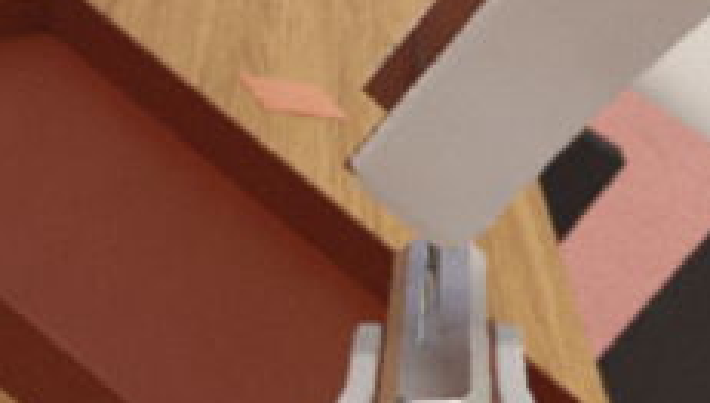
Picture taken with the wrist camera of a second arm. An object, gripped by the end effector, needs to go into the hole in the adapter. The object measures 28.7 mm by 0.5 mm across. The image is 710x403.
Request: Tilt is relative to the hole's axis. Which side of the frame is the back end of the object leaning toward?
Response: Left
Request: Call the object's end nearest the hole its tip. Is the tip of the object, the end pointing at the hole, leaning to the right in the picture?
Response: Yes
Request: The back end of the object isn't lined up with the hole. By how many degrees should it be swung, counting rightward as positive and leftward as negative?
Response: +2°
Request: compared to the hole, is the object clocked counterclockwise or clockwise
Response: counterclockwise
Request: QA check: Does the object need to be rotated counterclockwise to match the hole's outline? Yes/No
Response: No
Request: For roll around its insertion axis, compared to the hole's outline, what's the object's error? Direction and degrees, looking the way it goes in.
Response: Counterclockwise 3°
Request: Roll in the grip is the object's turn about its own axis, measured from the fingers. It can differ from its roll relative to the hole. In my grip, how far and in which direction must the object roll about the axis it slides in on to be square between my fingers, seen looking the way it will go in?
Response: 3° clockwise
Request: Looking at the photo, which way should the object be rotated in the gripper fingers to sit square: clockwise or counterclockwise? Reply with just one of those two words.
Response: clockwise
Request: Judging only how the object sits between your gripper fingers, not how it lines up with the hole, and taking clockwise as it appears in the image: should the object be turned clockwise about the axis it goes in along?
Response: Yes
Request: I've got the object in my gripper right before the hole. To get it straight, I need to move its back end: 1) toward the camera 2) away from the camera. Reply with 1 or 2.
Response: 1
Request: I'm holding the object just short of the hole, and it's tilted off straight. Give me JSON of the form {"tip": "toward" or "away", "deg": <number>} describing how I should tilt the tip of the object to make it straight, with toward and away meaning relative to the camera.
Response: {"tip": "away", "deg": 5}
